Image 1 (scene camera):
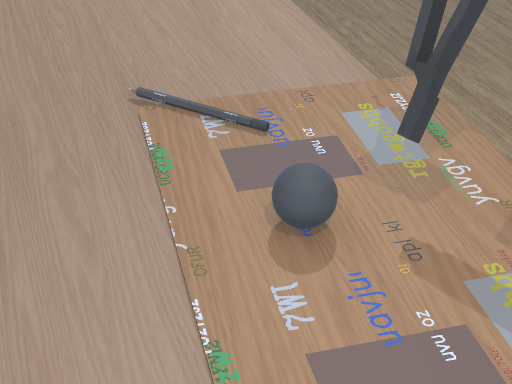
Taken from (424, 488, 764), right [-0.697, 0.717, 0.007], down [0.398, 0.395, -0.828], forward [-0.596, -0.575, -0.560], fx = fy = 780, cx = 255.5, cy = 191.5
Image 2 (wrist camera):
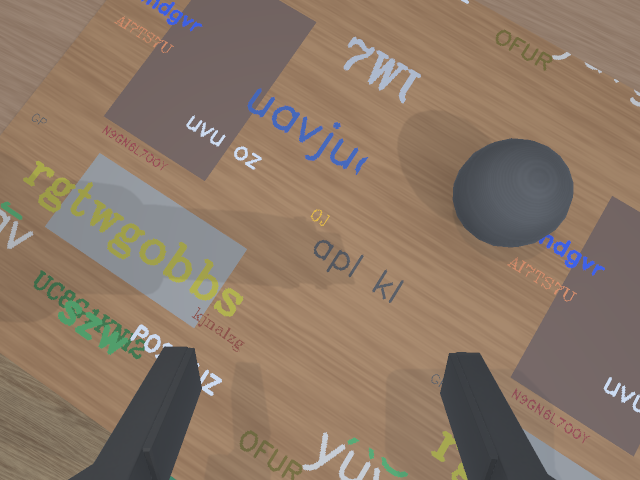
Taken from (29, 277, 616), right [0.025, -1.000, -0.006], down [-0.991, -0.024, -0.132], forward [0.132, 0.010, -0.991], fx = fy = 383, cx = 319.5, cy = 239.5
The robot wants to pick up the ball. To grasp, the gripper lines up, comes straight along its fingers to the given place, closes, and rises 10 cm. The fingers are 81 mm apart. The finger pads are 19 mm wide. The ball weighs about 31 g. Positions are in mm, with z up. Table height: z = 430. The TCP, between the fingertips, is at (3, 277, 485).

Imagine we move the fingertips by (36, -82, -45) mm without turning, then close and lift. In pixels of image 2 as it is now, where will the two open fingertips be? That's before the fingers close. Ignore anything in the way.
(413, 271) and (591, 274)

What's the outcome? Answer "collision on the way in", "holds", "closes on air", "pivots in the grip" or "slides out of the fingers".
closes on air
